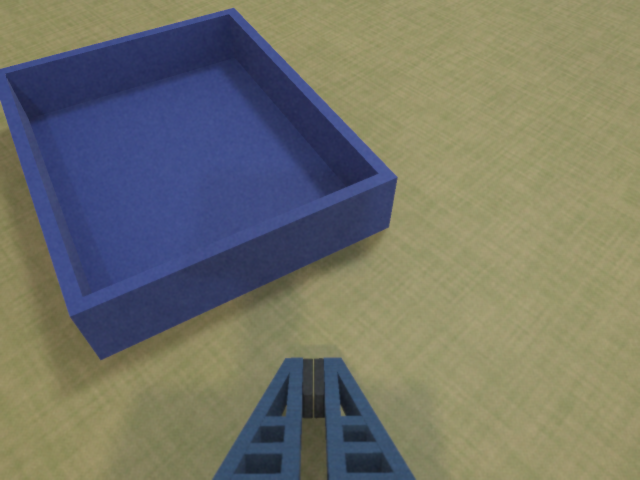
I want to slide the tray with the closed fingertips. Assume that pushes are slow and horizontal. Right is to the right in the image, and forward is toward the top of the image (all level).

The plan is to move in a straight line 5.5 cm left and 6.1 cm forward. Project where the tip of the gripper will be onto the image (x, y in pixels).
(143, 191)

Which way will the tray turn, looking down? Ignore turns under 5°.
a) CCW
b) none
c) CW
c
